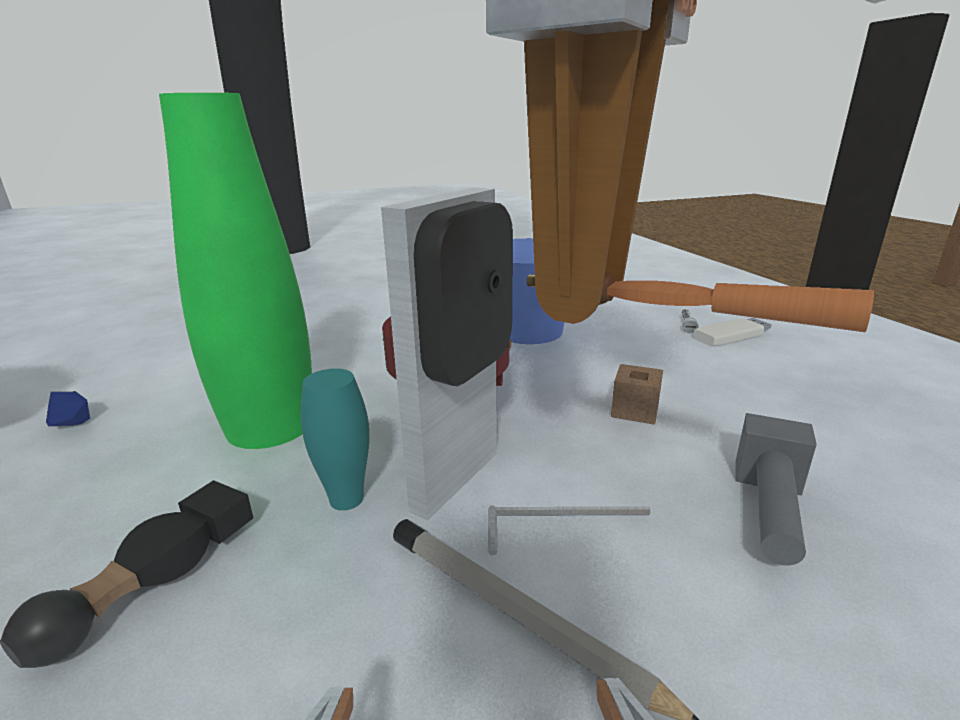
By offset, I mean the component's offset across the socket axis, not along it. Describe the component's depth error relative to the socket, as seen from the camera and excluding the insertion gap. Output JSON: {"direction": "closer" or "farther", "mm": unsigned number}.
{"direction": "farther", "mm": 2.2}

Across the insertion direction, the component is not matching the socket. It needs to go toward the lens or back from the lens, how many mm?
Toward the lens, 2.2 mm.

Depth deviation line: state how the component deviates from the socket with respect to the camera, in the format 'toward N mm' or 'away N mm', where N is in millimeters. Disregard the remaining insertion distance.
away 2.2 mm

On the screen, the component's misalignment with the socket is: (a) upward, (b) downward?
(a) upward

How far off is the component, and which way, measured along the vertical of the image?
2.1 mm toward the top

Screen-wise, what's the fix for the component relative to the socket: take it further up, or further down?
Take it further down on the screen.

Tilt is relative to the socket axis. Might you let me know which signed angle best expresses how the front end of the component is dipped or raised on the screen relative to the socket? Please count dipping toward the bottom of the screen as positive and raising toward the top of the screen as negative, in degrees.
+3.1°

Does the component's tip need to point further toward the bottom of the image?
No

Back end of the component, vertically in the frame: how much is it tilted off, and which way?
3.1°, up
